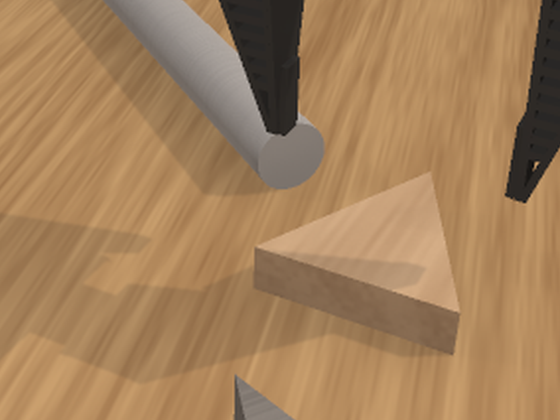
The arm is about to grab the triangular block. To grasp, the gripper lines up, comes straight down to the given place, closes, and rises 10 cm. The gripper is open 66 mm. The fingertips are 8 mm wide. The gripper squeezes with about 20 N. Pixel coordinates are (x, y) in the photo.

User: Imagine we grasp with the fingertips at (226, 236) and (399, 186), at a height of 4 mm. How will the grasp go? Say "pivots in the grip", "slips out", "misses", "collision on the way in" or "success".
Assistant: misses
